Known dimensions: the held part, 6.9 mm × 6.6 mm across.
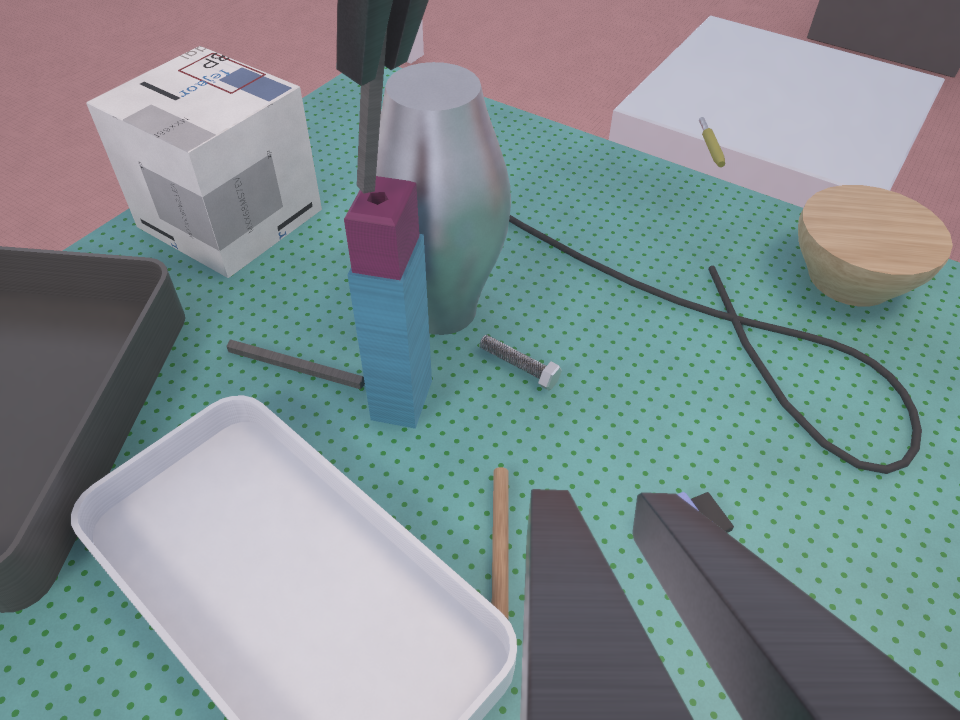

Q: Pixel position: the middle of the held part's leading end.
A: (366, 186)

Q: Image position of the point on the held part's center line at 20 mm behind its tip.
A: (369, 148)

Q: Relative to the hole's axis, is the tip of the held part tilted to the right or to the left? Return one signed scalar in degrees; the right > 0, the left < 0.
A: -7

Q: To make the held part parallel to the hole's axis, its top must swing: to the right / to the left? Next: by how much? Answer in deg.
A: 7° left

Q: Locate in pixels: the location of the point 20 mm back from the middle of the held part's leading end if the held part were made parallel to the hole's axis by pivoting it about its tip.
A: (360, 138)

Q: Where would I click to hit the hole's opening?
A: (377, 197)

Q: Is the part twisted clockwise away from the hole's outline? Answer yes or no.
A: Yes

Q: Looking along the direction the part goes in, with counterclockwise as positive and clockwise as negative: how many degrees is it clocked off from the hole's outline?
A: -19°

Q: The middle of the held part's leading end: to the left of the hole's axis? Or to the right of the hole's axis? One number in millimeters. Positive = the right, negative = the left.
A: -3.5

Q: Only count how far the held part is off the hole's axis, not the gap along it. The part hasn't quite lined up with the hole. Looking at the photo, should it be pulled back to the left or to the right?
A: It should be pulled back to the right.

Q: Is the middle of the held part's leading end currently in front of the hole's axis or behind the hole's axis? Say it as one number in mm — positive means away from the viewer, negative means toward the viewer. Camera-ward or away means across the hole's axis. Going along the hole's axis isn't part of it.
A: -1.1

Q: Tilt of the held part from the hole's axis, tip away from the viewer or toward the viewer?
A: Away

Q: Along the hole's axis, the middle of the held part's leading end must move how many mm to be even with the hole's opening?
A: 6.0 mm

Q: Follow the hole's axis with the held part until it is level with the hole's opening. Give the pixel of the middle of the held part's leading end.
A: (368, 200)
